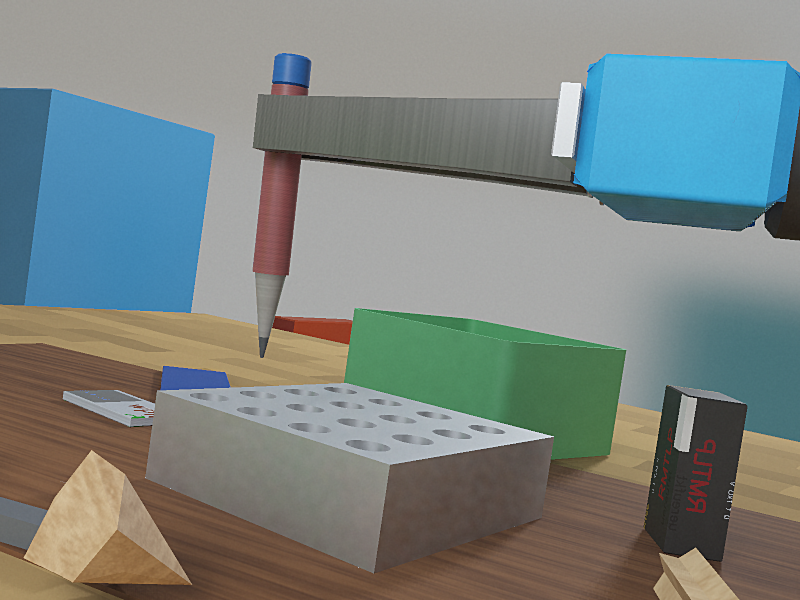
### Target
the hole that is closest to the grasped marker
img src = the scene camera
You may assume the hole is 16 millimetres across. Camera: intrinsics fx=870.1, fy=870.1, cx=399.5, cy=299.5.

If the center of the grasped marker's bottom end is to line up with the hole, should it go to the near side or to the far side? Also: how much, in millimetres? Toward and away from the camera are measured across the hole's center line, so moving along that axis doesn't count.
Far side, 1.8 mm
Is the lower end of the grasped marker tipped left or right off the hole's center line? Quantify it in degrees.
Right, 2°
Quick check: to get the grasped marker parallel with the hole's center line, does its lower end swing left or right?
Left
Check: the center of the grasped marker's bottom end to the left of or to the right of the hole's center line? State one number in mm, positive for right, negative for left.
-1.2
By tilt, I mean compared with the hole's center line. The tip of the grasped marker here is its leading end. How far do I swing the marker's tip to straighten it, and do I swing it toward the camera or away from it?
2°, toward the camera
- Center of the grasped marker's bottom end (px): [261, 357]
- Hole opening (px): [257, 411]
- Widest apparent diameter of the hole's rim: 42 px
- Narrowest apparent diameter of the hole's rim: 8 px
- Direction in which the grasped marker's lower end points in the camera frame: [-0.12, 0.99, 0.07]
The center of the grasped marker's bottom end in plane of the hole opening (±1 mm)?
No
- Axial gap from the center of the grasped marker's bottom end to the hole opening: 21.2 mm
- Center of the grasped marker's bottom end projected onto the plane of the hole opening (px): [254, 412]
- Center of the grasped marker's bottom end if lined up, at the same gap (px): [265, 357]
